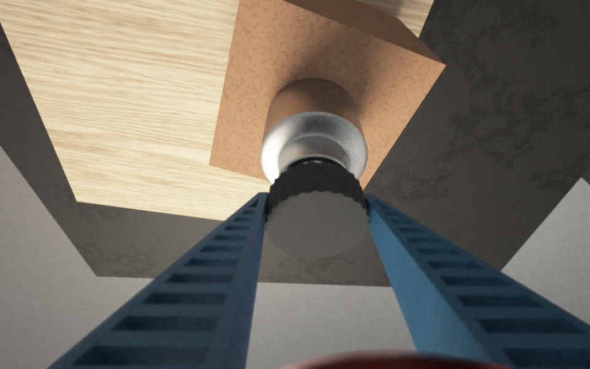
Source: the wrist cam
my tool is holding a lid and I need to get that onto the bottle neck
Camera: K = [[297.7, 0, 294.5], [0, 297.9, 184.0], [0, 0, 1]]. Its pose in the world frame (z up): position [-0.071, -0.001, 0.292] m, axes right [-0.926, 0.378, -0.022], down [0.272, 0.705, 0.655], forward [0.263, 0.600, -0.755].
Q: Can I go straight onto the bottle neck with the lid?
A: Yes. It's lined up and straight, so slide it straight on.

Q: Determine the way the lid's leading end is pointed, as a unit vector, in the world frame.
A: [0.01, -0.04, -1.00]

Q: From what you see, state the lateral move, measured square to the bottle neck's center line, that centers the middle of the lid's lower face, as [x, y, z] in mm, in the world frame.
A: [0.0, 0.0, 0.0]

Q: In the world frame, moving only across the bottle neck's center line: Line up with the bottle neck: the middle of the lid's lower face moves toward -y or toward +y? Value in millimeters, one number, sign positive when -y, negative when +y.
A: 0.0

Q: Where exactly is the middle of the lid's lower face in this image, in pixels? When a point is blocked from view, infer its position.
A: [315, 198]

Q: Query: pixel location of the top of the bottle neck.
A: [314, 185]

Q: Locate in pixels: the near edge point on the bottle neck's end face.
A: [313, 156]

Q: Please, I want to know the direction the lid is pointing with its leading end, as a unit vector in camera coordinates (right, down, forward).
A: [0.00, -0.68, 0.74]

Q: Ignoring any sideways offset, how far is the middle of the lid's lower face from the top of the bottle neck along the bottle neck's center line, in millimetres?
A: 9.3 mm

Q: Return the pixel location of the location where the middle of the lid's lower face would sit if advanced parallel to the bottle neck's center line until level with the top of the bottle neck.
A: [314, 185]
